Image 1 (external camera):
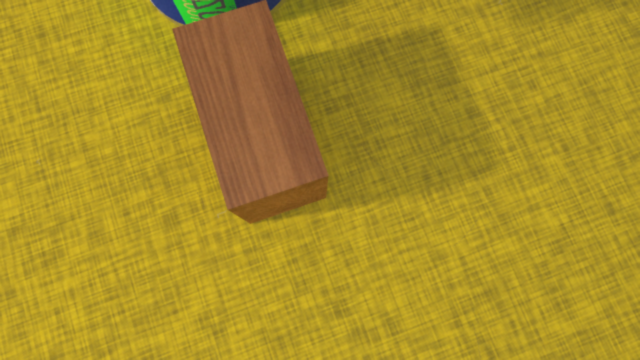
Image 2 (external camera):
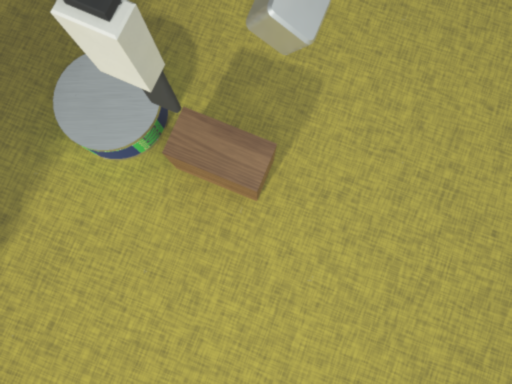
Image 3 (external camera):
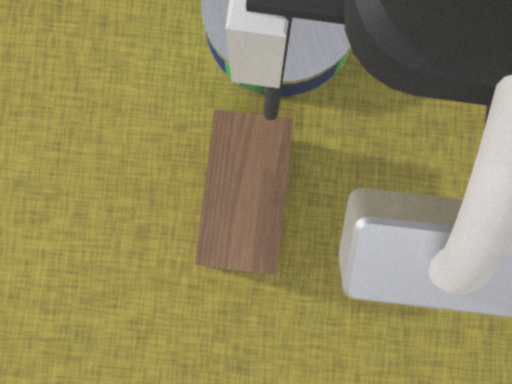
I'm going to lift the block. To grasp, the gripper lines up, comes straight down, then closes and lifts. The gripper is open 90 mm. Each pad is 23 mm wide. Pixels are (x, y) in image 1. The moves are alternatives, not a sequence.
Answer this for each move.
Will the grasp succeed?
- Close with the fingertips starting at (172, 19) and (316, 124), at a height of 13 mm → No
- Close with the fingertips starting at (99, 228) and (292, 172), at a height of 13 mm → No
